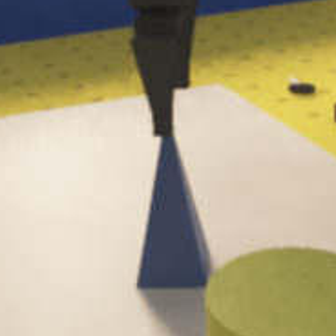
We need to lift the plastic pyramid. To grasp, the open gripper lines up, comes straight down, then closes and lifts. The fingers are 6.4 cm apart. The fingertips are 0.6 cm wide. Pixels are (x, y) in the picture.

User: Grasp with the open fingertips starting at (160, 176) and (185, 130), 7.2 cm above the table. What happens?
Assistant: It's held firmly, and lifts cleanly.
